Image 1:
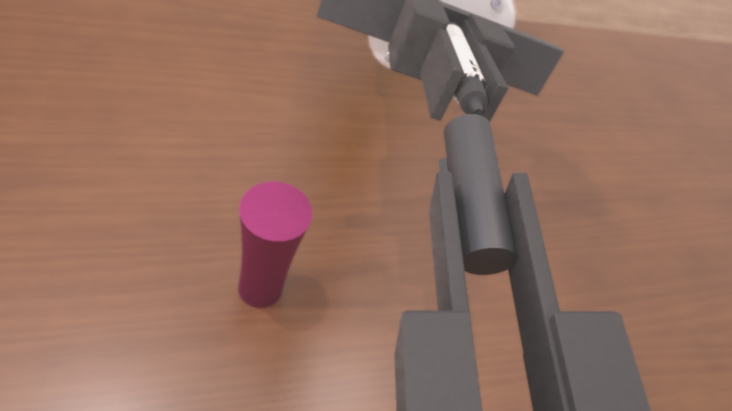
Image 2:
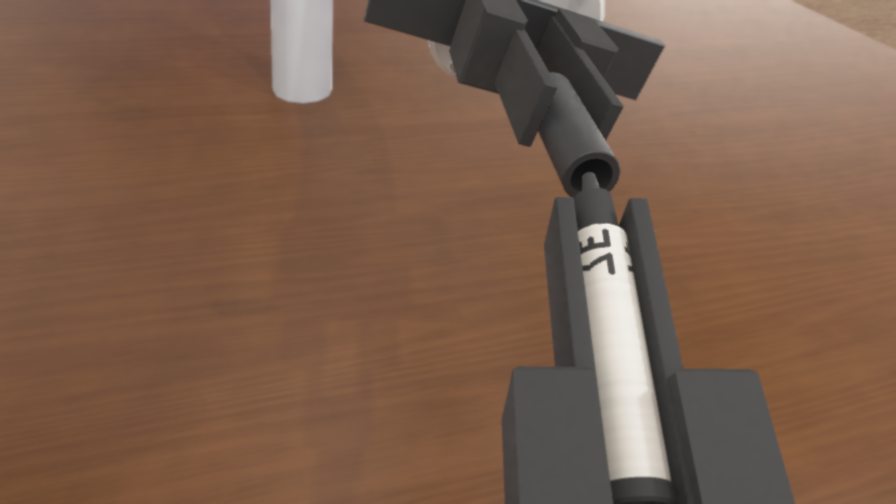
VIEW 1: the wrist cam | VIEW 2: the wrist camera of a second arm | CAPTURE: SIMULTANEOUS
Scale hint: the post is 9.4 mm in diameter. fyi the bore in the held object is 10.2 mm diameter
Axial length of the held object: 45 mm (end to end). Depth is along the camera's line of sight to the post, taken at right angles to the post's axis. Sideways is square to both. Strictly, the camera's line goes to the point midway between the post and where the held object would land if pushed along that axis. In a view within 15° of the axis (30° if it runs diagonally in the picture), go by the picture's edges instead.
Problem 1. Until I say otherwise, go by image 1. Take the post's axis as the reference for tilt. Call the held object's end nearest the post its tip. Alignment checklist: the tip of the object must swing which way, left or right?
left
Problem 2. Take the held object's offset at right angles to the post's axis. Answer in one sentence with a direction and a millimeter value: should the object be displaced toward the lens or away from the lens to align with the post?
It should be displaced 2.0 mm toward the lens.
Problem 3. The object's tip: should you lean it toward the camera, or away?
away
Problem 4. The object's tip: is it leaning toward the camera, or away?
toward
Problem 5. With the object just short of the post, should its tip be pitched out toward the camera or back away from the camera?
Back away from the camera
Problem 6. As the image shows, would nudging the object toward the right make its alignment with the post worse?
No
